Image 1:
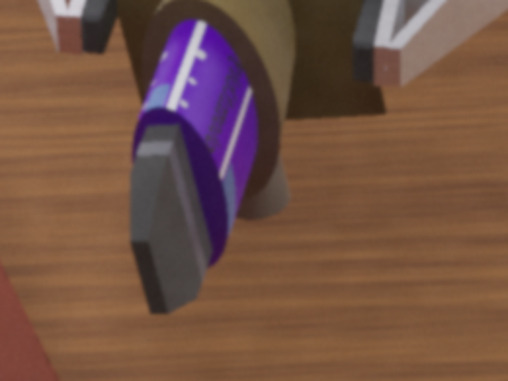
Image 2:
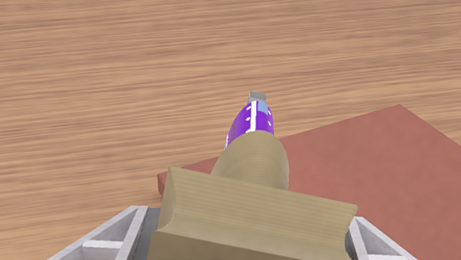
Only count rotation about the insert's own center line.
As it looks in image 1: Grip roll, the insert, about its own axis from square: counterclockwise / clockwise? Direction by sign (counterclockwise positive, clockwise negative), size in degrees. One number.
11
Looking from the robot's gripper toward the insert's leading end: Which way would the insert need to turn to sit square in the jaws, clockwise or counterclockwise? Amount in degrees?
Counterclockwise, 11 degrees
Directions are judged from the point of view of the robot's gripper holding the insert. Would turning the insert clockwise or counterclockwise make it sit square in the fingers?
Counterclockwise
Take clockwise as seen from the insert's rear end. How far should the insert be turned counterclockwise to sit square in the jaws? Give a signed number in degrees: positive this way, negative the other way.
11
